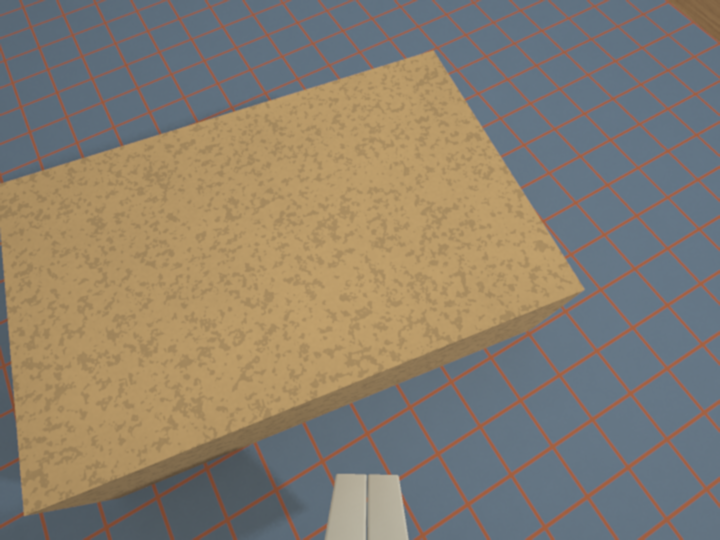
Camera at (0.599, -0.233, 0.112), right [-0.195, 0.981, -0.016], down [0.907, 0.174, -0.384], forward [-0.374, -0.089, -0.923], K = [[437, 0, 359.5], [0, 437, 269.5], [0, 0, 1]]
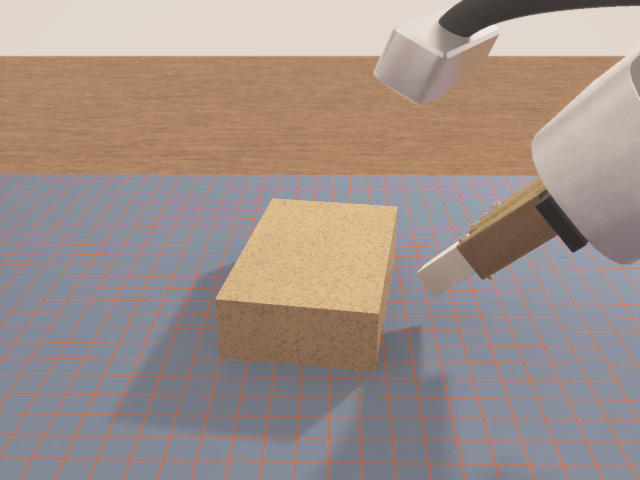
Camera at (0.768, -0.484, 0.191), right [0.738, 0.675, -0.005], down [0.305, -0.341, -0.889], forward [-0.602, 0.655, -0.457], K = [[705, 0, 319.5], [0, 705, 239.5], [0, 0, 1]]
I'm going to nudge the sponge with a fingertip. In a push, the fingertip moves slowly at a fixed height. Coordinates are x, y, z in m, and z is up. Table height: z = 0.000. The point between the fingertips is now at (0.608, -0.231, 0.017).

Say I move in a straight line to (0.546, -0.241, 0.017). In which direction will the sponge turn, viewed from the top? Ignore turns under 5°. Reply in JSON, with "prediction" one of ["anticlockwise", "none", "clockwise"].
{"prediction": "anticlockwise"}

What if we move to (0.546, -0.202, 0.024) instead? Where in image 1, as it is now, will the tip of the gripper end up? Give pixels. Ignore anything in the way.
(549, 231)
